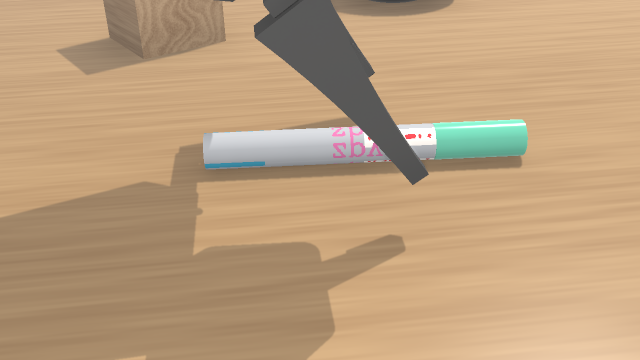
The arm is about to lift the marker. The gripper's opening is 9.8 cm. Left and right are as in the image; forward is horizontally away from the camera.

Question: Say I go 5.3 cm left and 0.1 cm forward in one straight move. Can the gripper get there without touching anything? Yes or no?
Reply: Yes
